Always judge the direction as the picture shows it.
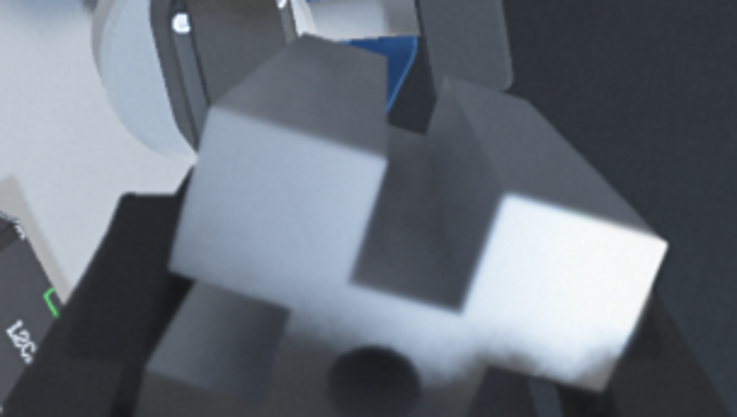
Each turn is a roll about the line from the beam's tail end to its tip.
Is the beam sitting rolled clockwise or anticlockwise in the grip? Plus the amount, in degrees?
clockwise, 17.1 degrees
